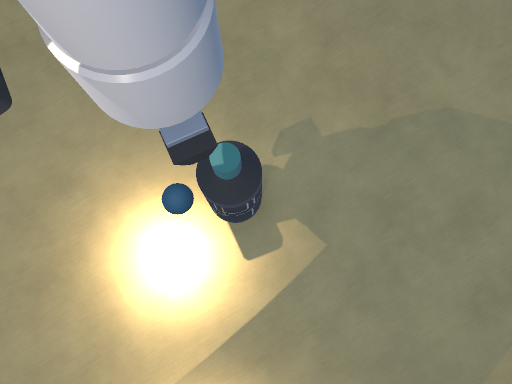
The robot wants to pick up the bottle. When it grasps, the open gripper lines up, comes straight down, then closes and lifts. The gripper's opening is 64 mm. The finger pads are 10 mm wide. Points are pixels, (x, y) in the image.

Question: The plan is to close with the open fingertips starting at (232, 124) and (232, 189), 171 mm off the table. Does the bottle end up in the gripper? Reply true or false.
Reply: true
